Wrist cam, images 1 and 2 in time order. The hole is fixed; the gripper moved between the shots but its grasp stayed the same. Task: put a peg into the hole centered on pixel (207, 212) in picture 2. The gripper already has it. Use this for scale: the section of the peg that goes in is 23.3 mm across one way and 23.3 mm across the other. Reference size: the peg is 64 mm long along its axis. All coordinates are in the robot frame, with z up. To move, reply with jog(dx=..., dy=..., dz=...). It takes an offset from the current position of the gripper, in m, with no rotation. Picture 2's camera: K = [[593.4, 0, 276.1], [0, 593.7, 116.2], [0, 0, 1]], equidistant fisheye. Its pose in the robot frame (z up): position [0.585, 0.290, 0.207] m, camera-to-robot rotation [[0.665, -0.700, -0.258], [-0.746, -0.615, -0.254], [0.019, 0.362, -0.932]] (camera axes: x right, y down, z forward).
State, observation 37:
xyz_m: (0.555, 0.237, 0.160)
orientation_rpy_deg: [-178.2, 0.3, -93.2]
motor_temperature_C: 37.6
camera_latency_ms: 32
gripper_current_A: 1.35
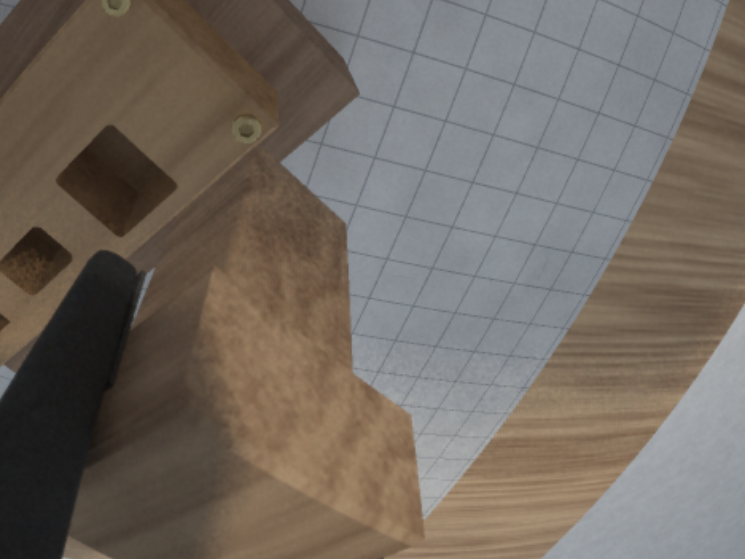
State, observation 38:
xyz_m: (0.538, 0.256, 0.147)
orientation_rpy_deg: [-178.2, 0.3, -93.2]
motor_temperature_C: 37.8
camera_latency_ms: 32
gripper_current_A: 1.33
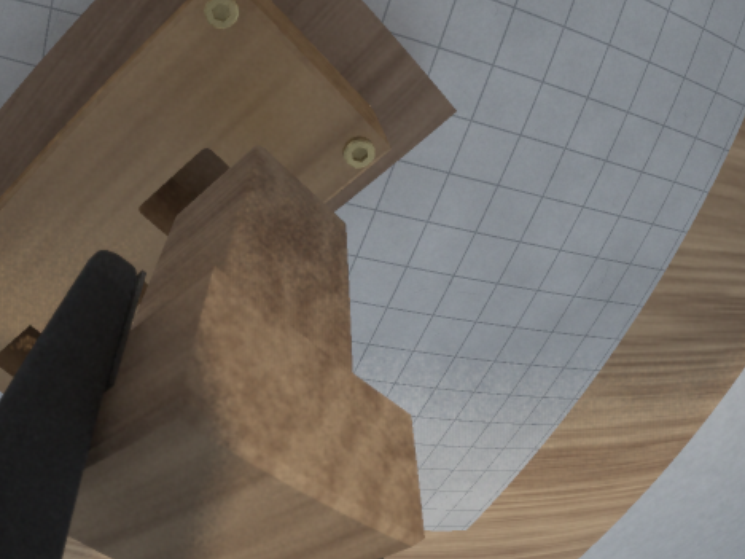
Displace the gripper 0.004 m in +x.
jog(dx=0.004, dy=0.000, dz=0.000)
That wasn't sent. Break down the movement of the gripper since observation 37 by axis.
(-0.017, 0.019, -0.013)
